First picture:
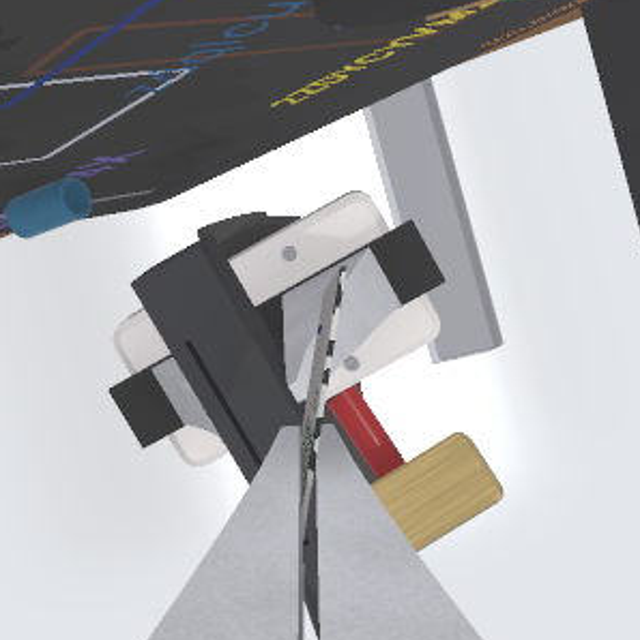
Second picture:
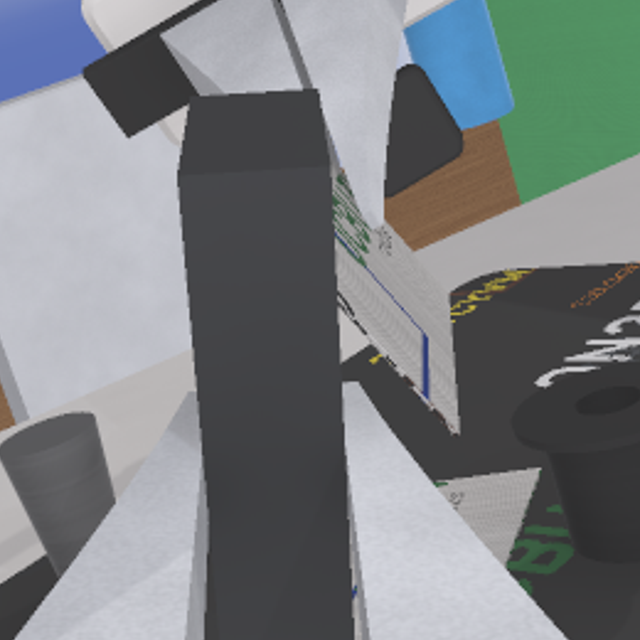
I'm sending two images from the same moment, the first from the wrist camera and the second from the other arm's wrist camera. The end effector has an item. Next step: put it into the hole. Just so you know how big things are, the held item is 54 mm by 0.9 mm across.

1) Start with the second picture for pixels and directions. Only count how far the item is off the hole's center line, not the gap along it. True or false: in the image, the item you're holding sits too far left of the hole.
False
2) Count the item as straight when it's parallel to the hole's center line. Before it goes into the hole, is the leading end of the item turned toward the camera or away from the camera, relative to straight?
toward
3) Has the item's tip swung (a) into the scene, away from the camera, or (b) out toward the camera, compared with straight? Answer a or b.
b
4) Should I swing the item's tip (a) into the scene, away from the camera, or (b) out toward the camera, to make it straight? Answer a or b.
a
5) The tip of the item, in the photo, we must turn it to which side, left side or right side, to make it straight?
right
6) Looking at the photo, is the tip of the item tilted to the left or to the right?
To the left.
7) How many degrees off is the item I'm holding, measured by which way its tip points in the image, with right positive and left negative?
-6°
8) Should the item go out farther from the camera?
No
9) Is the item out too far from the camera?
Yes
